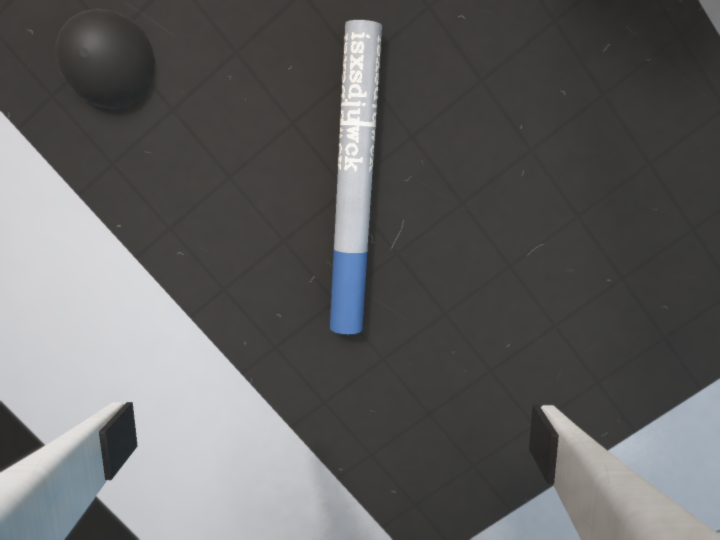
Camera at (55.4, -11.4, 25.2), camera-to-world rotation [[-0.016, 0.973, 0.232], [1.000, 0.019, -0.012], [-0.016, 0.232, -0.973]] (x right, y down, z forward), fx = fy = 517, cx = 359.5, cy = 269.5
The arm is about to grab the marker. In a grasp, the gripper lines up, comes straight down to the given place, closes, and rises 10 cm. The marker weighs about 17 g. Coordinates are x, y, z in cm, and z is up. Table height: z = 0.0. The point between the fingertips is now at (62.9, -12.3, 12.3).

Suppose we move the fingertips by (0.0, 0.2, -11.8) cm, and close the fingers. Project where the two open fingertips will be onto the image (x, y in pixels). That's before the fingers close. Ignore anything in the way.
(243, 300) and (462, 301)

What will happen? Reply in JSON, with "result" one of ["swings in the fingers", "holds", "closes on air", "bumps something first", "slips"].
{"result": "holds"}

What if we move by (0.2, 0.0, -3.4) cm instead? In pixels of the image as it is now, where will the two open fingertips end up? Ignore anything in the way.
(179, 377) and (499, 379)

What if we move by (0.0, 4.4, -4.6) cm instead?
(312, 360) and (615, 362)

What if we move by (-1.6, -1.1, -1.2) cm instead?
(111, 353) and (484, 355)
